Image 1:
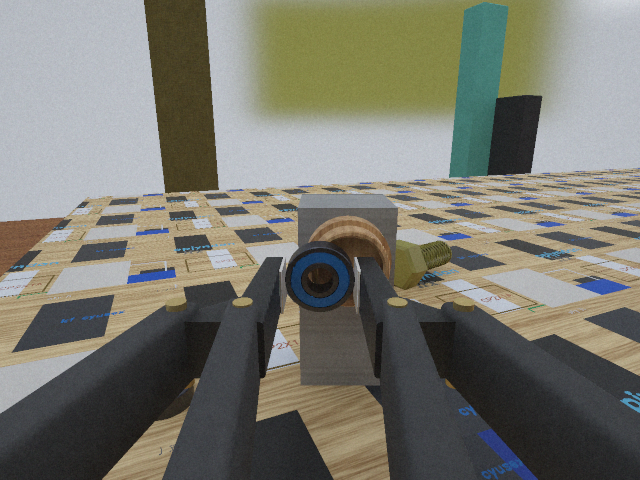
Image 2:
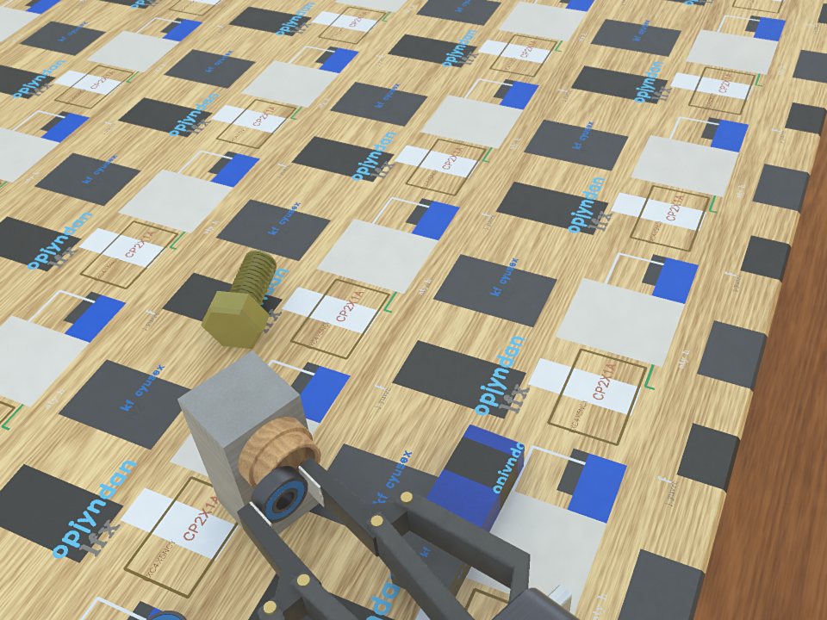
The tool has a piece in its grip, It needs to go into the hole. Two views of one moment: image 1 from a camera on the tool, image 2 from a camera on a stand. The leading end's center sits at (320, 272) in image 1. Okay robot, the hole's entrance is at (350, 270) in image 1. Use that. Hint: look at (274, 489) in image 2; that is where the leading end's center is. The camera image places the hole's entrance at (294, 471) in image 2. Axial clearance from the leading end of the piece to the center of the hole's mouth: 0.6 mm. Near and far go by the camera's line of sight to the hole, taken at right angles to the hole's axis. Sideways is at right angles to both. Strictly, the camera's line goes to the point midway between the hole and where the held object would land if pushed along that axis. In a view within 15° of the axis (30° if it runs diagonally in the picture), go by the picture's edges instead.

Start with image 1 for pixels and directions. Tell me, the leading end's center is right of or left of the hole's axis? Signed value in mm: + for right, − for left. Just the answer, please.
-11

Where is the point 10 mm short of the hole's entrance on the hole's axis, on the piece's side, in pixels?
(352, 280)

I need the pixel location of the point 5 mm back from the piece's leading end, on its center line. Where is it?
(320, 277)

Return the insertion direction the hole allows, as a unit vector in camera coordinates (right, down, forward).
[0.00, -0.27, 0.96]

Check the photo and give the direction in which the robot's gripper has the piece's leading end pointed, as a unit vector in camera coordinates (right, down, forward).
[0.00, -0.27, 0.96]

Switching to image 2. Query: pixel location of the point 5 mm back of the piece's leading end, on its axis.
(281, 496)

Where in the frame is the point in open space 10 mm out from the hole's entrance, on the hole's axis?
(308, 486)

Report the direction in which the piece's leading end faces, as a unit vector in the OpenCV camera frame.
[-0.67, -0.50, 0.55]

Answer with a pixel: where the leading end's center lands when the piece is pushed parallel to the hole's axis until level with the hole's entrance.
(273, 488)

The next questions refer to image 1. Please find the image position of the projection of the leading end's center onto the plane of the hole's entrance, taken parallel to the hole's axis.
(320, 271)

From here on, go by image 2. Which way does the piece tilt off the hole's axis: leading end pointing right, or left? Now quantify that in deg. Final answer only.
0.0 degrees
